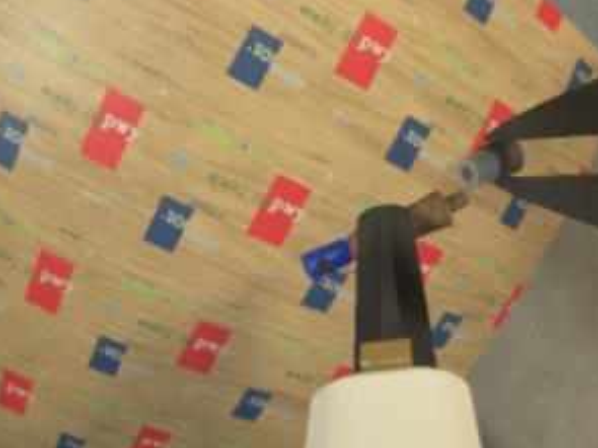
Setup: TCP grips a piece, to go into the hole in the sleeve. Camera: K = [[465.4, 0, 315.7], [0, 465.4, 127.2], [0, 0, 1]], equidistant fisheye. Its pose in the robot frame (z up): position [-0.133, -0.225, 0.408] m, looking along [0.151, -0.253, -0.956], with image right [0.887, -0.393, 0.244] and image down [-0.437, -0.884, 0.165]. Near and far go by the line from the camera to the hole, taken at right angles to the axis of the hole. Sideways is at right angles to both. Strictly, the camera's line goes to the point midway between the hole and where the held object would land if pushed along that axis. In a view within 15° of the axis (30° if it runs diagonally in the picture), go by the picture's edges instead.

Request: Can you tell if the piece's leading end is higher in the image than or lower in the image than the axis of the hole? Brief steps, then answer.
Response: Tip at x=462, y=198, hole at x=466, y=173
Gap along the axis ≈ 2.5 mm
Pushed straight in, it lands at x=466, y=196
Its miss has a component of 21.0 px toward the bottom of the picture
Scale that way ≈ 2.12 px/mm
Offset = 21.0 / 2.12 = 9.9 mm
So: Lower

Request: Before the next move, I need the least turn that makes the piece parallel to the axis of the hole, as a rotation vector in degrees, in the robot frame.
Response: [0, 4, -3]

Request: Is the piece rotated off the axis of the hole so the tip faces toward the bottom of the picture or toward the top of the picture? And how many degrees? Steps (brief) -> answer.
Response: Tip at x=462, y=198
50 mm back along its center line: x=372, y=240
If it were straight, that would be at x=375, y=236
The difference has a component of 2.0 px toward the bottom of the picture
At about 2.35 px/mm, that's 2.0 / 2.35 = 0.9 mm
Its back end leans asin(0.9 / 50) = 1° that way, so its tip points toward the top of the picture
So: 1 deg up

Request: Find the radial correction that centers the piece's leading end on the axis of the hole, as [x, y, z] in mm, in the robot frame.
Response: [3.1, 11.5, 1.1]

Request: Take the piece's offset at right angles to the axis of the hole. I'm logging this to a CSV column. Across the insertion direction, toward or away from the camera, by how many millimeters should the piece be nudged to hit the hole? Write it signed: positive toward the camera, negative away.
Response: 6.6

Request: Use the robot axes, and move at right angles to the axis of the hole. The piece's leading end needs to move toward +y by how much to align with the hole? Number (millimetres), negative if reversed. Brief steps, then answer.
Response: Move toward the bottom of the picture ≈ -9.9 mm, along [-0.11, -0.88, 0.46]
Move further from the camera ≈ -6.6 mm, along [-0.29, -0.42, -0.86]
y: -9.9 × -0.88 + -6.6 × -0.42 = 11.5 mm
So: 11.5

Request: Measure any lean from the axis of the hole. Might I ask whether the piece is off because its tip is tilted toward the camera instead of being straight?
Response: Yes

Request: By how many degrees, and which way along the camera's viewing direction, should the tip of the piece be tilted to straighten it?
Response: 5° away from the camera

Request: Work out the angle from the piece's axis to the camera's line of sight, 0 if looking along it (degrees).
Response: 57

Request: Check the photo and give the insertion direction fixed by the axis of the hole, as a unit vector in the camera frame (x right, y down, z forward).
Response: [0.88, -0.24, 0.40]

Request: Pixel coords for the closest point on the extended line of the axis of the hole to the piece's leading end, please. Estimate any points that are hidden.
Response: x=462, y=175
